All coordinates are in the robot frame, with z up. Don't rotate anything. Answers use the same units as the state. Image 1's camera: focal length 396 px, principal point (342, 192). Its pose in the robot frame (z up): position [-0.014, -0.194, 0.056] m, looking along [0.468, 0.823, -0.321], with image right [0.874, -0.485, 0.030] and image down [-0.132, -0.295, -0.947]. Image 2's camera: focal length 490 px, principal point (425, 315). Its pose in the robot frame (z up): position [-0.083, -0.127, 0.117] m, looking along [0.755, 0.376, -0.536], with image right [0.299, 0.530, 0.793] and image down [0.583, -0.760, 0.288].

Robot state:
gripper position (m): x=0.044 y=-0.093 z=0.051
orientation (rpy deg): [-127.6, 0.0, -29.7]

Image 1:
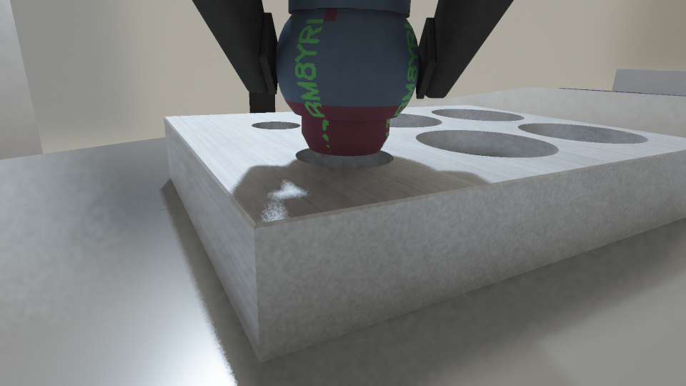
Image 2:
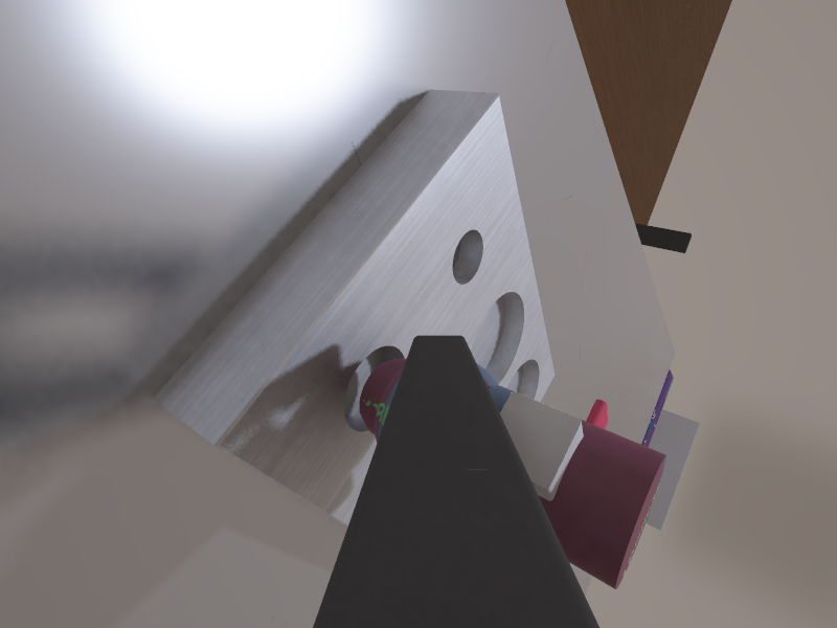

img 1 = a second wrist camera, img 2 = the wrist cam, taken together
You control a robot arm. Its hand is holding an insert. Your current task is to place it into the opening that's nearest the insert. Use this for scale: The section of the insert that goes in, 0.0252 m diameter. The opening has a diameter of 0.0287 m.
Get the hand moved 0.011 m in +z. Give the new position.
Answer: x=0.044 y=-0.093 z=0.062
